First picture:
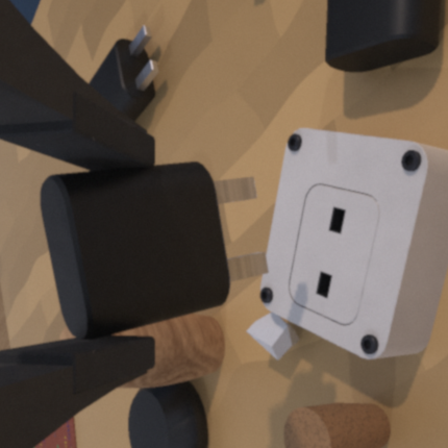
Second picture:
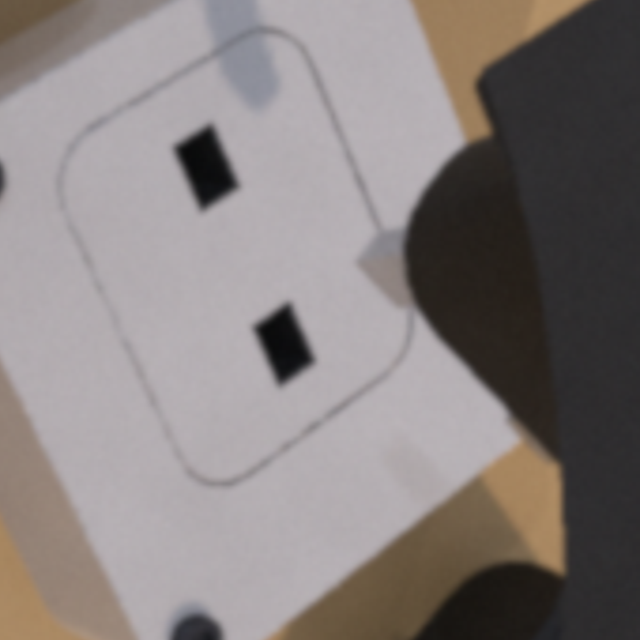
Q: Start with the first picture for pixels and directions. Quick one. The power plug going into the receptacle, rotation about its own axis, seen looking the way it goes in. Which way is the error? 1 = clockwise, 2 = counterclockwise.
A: 2
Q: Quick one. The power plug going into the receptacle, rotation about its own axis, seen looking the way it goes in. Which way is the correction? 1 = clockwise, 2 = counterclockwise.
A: 1
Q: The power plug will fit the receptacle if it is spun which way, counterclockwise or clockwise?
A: clockwise
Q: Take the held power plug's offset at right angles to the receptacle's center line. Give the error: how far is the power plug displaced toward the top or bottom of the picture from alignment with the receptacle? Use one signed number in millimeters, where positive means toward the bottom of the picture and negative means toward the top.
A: -7 mm
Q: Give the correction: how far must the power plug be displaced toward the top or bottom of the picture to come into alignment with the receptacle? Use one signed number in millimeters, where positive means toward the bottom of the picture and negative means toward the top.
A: +7 mm
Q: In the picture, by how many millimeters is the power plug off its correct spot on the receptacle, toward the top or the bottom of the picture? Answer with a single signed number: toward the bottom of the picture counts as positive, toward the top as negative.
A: -7 mm
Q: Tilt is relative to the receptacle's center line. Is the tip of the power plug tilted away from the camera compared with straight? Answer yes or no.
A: no
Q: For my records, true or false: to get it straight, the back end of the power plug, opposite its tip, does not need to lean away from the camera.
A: True
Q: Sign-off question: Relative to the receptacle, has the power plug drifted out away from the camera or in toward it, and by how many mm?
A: In toward the camera, 2 mm
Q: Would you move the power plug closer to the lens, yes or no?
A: No
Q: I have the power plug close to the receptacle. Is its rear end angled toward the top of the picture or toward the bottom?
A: Bottom
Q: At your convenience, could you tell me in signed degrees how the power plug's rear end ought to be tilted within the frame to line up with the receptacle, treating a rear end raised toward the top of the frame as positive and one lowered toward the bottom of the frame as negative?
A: +12°
